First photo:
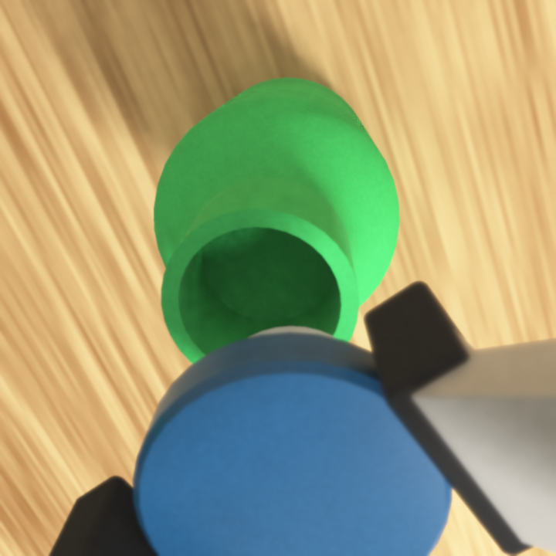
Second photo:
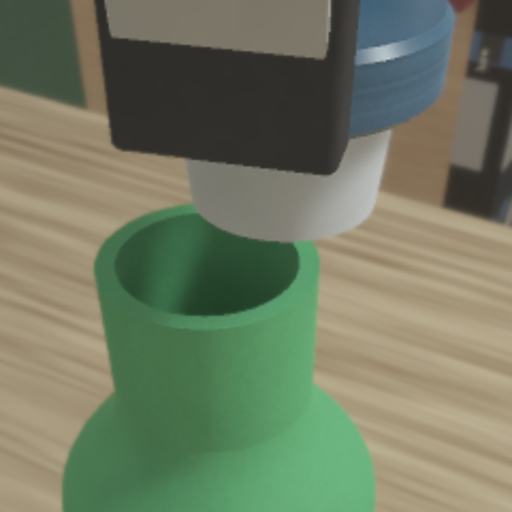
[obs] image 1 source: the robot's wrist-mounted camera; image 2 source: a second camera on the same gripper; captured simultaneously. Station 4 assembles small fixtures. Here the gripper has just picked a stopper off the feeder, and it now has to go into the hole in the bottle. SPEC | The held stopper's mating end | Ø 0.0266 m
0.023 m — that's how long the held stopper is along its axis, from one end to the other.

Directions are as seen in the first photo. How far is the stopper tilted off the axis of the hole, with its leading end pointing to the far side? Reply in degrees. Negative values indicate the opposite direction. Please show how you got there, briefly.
If it were straight, the stopper would be seen about 33° from end-on
It's seen about 32° from end-on
Its back end leans 33 - 32 = 1° to the near side, so its leading end points to the far side
Final answer: 1
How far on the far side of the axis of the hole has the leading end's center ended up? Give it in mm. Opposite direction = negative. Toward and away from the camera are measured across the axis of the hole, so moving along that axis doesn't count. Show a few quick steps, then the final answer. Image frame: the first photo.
The first photo: leading end at (292, 398), hole at (259, 305)
The second photo: leading end at (283, 194), hole at (207, 260)
Let g be the gap along the axis, d the offset away from the first photo's camera, and s the offset to the right in the first photo
s ≈ 6.9 mm
In the first photo it looks 12.8 mm out along the axis: 0.42 g + 0.9 d - 0.08 s = 12.8
In the second photo it looks 8.0 mm out along the axis: 0.85 g - 0.47 d + 0.26 s = 8.0
Solving: g = 12.3 mm, d = 9.1 mm
Final answer: 9.1
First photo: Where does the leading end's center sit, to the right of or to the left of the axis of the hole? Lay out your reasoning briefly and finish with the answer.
Leading end at (292, 398), hole at (259, 305)
Gap along the axis ≈ 12.3 mm
Pushed straight in, it lands at (294, 358)
Its miss has a component of 41.1 px right
Scale that way ≈ 5.92 px/mm
Offset = 41.1 / 5.92 = 6.9 mm
Final answer: Right
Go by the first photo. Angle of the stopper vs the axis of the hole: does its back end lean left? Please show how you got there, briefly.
Leading end at (292, 398)
20 mm back along its center line: (291, 488)
If it were straight, that would be at (286, 491)
The difference has a component of 4.4 px right
At about 8.3 px/mm, that's 4.4 / 8.3 = 0.5 mm
Its back end leans asin(0.5 / 20) = 1° that way, so its leading end points left
Final answer: No
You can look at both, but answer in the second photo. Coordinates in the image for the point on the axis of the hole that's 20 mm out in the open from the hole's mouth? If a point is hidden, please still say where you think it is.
(200, 122)
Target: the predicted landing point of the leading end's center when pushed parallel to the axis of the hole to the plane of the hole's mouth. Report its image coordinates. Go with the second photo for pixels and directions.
(281, 275)
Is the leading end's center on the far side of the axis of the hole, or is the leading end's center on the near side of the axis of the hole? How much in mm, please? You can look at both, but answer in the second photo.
Near side, 4.0 mm
